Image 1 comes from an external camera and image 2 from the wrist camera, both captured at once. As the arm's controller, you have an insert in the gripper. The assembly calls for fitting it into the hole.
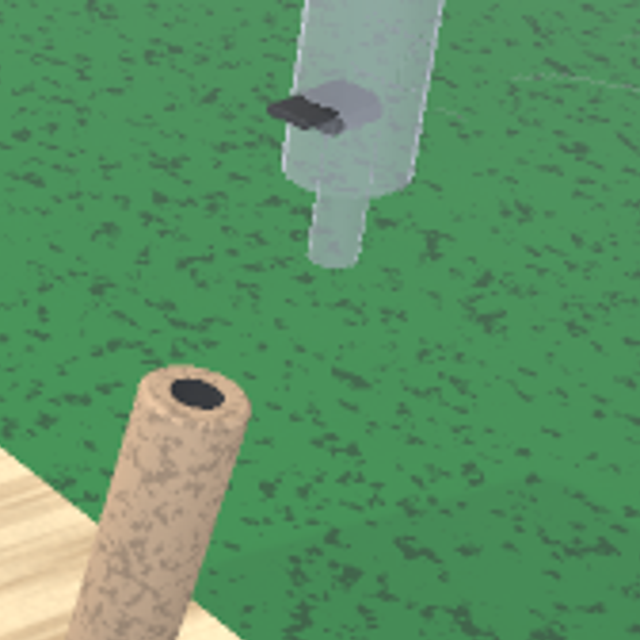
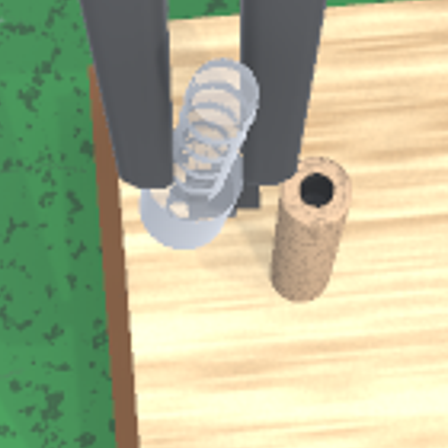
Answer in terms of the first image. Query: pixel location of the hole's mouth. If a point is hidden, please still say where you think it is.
[196, 393]
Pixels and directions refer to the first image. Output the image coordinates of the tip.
[332, 257]
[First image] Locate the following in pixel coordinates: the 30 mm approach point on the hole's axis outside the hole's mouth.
[315, 11]
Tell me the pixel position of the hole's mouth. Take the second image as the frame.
[316, 190]
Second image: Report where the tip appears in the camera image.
[178, 220]
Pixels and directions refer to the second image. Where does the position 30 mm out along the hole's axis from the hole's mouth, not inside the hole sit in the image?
[337, 86]
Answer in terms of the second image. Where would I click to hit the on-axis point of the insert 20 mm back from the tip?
[193, 178]
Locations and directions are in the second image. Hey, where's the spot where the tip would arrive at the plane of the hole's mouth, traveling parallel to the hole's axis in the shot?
[179, 234]
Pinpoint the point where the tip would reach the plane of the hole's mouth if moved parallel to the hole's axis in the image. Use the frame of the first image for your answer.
[311, 319]
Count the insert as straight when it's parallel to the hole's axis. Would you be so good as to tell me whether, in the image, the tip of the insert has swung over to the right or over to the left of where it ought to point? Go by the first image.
It has swung 9° over to the right.
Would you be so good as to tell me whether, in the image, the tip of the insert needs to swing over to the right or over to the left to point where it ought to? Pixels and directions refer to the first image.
It needs to swing 9° over to the left.
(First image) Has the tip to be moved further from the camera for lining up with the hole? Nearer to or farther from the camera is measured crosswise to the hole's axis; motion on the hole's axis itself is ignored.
no
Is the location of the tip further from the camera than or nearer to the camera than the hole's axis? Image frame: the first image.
further
